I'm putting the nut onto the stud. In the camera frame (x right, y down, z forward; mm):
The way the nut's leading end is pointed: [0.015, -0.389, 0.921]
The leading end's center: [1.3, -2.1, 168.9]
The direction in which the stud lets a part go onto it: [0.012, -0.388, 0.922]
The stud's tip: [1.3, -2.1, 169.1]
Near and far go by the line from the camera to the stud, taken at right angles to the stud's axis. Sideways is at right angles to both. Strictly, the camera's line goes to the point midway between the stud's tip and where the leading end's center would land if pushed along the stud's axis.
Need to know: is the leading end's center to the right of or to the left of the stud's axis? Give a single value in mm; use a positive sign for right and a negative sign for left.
0.0
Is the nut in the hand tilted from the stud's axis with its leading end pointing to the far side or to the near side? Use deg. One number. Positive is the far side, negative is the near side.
0
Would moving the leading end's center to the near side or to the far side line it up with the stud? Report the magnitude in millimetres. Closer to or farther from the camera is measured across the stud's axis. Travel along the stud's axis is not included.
far side, 0.1 mm
